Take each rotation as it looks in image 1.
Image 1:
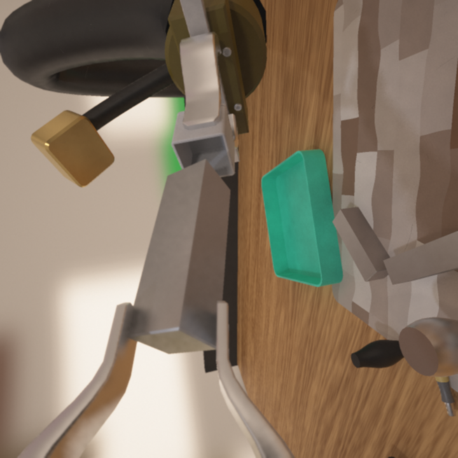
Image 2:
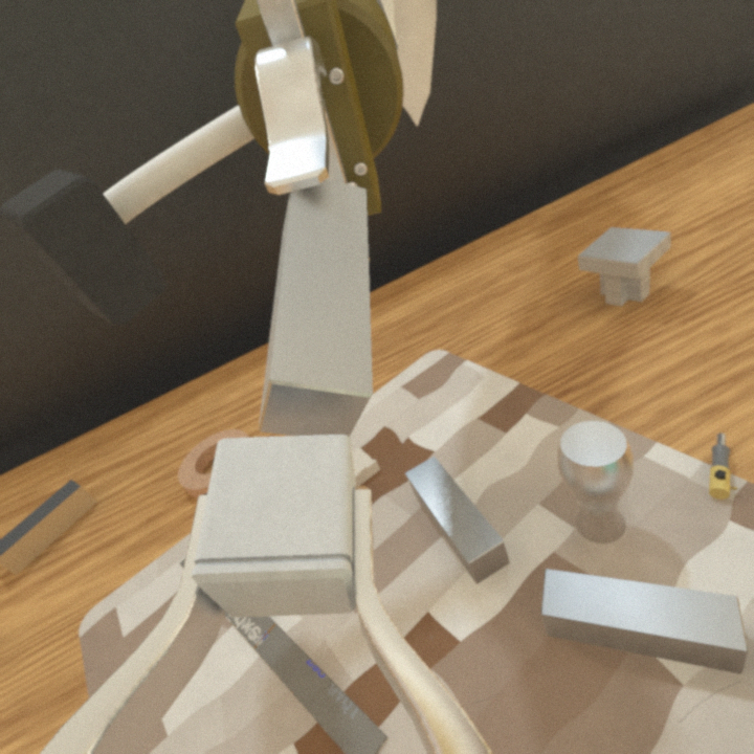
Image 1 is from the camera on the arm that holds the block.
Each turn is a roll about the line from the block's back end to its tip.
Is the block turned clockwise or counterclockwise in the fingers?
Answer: counterclockwise
